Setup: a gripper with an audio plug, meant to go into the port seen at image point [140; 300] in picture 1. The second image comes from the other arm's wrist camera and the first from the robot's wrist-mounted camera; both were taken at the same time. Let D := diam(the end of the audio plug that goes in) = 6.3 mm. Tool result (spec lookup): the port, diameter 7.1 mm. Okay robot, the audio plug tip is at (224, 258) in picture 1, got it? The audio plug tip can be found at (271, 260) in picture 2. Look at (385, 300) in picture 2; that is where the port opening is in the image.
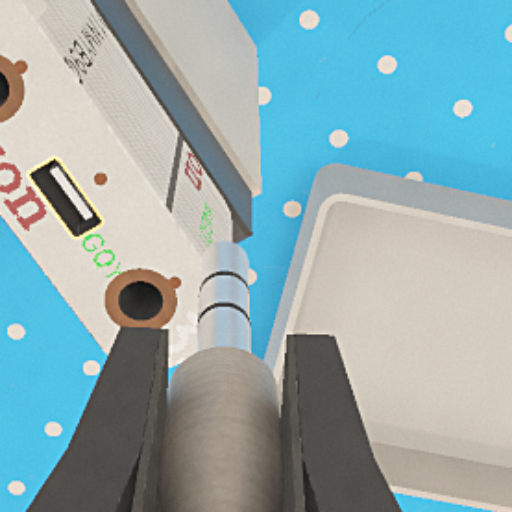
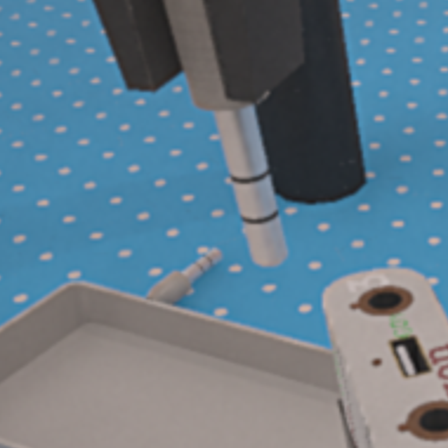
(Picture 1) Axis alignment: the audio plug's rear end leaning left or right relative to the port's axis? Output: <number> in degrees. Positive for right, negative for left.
1
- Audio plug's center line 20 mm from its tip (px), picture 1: (223, 341)

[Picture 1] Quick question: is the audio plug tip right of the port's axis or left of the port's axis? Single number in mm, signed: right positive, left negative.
11.4

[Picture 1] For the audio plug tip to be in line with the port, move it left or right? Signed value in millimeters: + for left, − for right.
11.4
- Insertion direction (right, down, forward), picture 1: [-0.02, -0.30, 0.95]
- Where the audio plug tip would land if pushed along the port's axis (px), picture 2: (290, 340)
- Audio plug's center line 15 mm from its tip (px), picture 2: (251, 183)
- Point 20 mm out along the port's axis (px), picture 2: (371, 211)
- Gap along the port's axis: 17.6 mm
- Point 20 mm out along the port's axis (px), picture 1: (125, 376)

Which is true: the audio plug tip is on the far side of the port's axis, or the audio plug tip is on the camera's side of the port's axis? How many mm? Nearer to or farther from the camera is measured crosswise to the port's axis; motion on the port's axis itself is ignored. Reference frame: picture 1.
18.6 mm to the camera's side

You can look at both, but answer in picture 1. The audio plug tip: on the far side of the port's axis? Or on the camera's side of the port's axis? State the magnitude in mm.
18.6 mm to the camera's side
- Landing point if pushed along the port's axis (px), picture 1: (227, 203)
